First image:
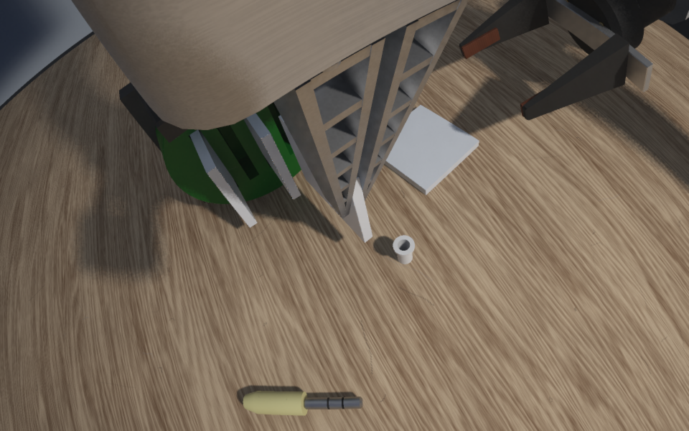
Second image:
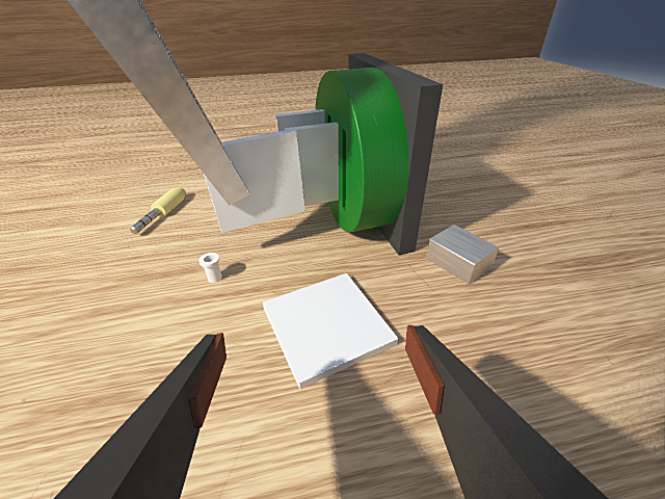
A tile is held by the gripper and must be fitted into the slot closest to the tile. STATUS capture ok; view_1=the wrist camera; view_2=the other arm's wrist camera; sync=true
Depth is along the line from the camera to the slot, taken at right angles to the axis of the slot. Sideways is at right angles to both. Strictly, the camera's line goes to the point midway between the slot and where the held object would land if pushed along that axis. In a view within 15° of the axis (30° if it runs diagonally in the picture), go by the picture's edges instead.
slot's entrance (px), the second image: x=344, y=172
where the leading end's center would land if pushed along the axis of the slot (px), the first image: x=276, y=121
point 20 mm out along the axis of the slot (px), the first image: x=296, y=140
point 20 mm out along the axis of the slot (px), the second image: x=314, y=177

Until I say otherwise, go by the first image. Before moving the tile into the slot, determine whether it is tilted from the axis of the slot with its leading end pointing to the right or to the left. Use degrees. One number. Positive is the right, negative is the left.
-5

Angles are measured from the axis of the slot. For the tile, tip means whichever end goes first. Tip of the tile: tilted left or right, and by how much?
Left by 5°

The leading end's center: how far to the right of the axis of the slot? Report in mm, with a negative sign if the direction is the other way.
-2.1

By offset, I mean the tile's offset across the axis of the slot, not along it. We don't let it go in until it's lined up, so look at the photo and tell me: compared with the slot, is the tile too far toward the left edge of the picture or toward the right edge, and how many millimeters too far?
Toward the left edge, 2.1 mm
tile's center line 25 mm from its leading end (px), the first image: x=323, y=174
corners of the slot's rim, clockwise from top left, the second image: x=342, y=128, x=346, y=131, x=345, y=212, x=342, y=207
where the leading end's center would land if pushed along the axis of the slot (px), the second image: x=342, y=166
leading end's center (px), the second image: x=299, y=172

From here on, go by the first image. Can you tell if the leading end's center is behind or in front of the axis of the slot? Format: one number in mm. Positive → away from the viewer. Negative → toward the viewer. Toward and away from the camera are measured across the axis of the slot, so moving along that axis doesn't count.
-3.8

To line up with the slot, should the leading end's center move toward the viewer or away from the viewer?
away
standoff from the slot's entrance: 28.9 mm

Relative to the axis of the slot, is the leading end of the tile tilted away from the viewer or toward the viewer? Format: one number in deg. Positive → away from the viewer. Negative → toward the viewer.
-3

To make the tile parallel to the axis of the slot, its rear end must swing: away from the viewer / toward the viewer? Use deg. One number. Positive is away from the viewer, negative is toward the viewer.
-3
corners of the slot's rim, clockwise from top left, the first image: x=260, y=91, x=271, y=84, x=299, y=149, x=290, y=155
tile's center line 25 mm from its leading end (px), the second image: x=261, y=181
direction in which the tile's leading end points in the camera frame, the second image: [0.92, -0.27, 0.28]
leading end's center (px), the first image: x=297, y=148
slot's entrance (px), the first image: x=281, y=122

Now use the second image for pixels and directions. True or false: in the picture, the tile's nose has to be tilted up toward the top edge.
False

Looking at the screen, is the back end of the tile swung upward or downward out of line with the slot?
downward
